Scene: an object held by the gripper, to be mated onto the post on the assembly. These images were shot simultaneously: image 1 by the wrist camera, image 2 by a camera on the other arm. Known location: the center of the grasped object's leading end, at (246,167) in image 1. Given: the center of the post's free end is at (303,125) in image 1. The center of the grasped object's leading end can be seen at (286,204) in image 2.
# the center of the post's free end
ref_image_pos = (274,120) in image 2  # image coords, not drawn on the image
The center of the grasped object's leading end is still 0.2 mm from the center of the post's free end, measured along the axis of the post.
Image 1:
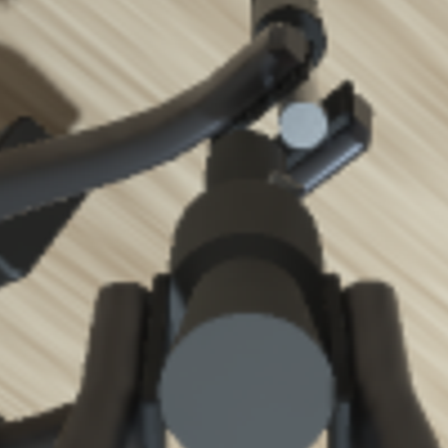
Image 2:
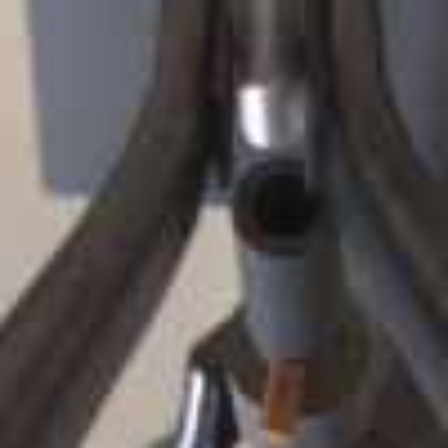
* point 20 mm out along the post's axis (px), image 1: (309,164)
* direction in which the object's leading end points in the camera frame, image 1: [-0.02, -0.25, 0.97]
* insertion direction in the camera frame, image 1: [-0.02, -0.25, 0.97]
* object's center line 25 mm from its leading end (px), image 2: (294,308)
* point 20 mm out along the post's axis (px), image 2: (282,207)
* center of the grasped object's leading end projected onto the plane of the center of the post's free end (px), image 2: (286,204)
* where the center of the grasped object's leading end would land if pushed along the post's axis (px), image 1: (246,167)

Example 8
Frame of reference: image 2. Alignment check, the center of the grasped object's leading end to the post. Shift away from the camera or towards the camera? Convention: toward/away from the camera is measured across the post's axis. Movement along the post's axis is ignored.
away

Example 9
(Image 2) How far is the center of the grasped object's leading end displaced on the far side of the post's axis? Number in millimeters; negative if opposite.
-11.2
